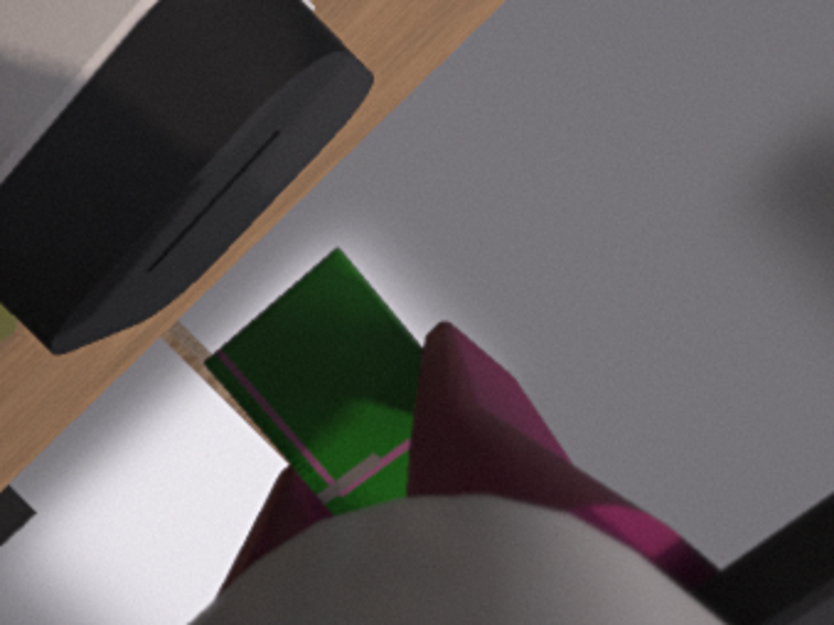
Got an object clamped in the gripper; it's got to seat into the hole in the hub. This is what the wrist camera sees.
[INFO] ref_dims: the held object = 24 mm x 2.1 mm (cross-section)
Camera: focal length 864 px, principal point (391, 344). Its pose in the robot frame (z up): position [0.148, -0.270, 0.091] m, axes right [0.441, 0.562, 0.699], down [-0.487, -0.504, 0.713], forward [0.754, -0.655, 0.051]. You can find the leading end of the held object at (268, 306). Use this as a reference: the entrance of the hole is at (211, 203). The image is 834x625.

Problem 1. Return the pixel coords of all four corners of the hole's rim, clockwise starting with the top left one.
(276, 130), (281, 131), (152, 270), (144, 273)
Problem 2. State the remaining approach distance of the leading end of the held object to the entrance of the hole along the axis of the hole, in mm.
13.7 mm
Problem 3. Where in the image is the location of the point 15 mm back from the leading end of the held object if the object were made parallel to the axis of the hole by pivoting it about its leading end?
(351, 389)
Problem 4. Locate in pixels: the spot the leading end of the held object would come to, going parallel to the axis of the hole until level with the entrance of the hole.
(191, 228)
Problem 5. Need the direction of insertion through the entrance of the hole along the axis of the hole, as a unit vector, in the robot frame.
[0.00, 0.00, -1.00]
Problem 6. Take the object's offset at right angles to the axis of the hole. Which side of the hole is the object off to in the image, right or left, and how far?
Left, 4.0 mm
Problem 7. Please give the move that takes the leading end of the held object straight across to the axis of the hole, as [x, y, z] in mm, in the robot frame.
[0.9, 4.7, 0.0]
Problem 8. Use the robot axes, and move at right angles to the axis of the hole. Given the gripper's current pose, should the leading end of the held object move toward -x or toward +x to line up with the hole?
+x
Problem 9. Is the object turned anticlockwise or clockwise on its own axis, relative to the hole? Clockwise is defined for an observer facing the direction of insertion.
anticlockwise
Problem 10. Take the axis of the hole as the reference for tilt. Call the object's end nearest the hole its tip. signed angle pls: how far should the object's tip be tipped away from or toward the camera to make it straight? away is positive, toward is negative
+2°
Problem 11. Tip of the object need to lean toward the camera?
No
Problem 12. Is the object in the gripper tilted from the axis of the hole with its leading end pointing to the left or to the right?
right
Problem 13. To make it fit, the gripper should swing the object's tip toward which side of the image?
Left
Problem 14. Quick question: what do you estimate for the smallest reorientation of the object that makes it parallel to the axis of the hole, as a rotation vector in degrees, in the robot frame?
[-5, 1, 0]
